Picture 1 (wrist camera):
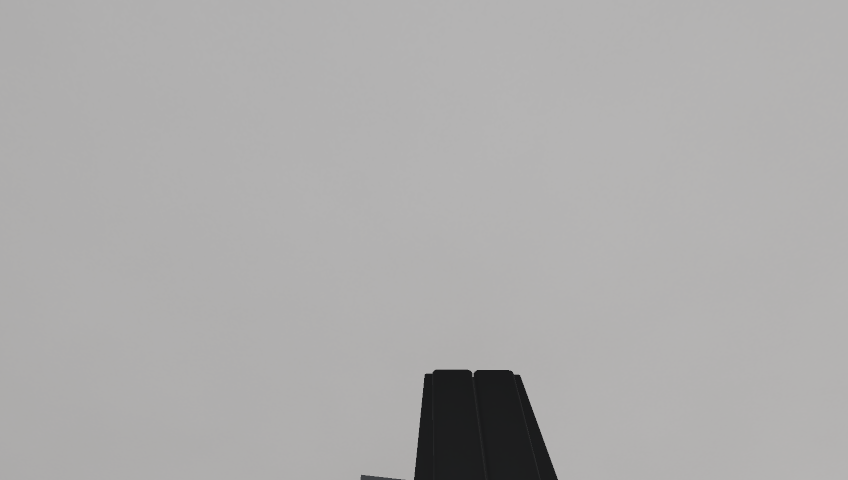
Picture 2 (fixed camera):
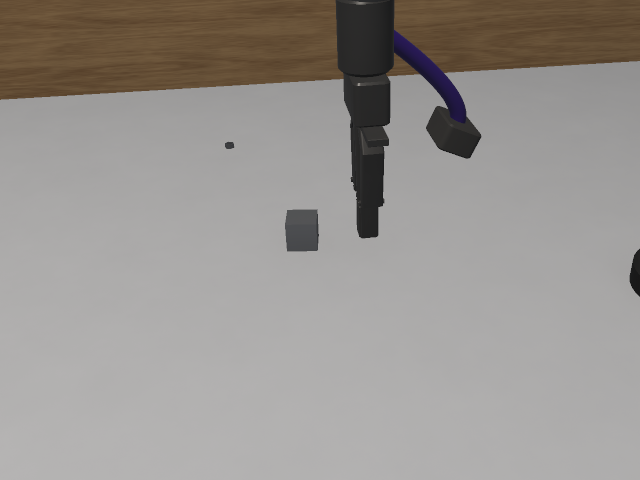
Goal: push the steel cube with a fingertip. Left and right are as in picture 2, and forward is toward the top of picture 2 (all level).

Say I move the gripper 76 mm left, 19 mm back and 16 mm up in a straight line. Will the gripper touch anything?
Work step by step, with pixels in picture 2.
Path of the gripper's tip: [367, 232] to [279, 231]
Height above the table: 14 mm to 30 mm
After 38 mm, a finger hits the steel cube at [316, 228].
Answer: Yes
